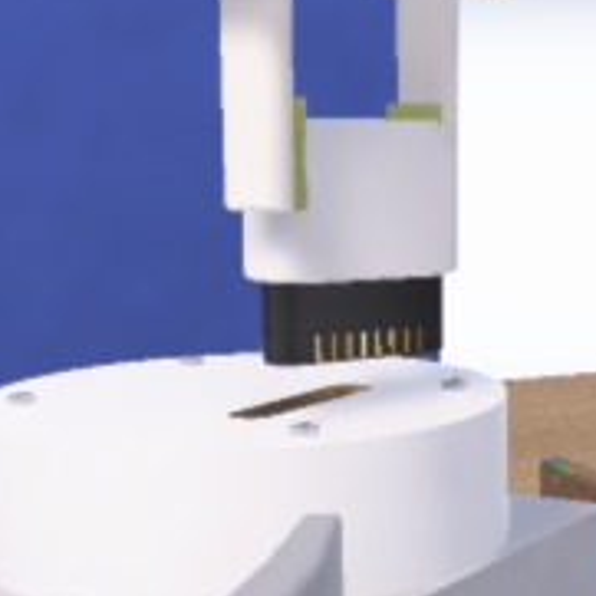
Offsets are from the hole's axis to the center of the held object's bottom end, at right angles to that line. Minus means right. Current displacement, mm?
-8.1 mm
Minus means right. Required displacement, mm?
8.1 mm
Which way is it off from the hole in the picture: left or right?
Right
